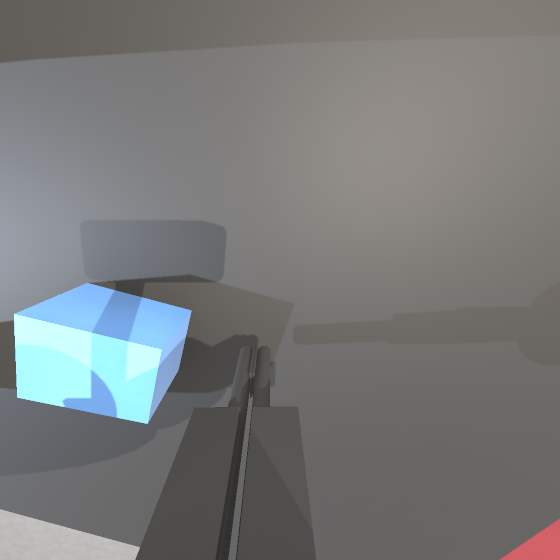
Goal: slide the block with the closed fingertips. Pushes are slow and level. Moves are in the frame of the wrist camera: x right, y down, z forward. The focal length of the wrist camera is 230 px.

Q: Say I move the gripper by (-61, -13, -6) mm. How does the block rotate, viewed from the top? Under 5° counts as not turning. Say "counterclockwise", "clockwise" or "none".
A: counterclockwise

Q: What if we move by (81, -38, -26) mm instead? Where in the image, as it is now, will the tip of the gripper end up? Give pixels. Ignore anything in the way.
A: (423, 292)

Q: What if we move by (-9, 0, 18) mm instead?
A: (244, 347)

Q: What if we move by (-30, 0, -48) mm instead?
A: (161, 398)

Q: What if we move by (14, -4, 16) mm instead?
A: (279, 341)

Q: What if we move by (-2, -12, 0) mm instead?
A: (252, 334)

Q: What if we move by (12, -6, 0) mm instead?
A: (275, 345)

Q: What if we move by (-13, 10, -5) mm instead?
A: (231, 376)
